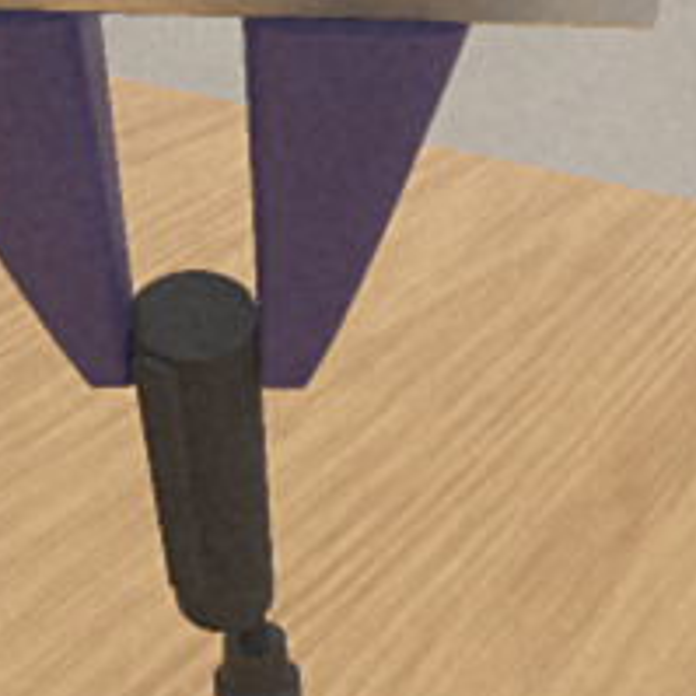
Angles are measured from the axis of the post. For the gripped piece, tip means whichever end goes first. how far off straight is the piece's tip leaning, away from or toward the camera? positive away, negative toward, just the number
+17°
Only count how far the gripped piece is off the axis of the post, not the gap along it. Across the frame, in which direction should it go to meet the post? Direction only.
right
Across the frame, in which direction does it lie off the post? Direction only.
left
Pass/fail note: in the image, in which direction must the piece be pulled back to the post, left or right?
Right
